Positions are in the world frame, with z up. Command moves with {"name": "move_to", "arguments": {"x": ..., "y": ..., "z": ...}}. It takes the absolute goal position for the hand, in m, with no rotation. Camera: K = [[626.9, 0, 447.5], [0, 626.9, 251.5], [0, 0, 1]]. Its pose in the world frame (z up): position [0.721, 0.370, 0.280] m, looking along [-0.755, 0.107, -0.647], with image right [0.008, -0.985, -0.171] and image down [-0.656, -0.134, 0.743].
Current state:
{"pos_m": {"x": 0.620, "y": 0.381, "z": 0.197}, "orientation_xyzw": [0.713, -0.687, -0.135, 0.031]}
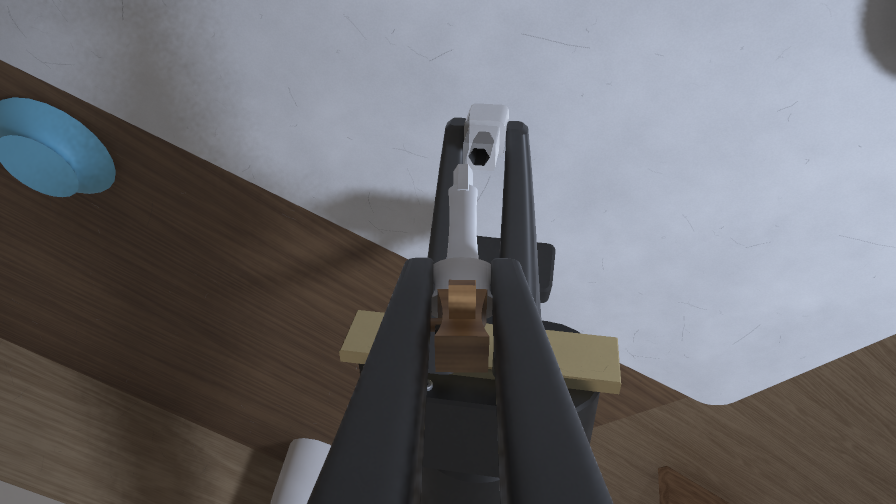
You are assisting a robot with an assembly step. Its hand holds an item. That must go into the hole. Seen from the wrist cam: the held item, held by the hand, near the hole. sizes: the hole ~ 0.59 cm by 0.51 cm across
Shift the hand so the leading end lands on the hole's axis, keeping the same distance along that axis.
{"name": "move_to", "arguments": {"x": 0.622, "y": 0.377, "z": 0.196}}
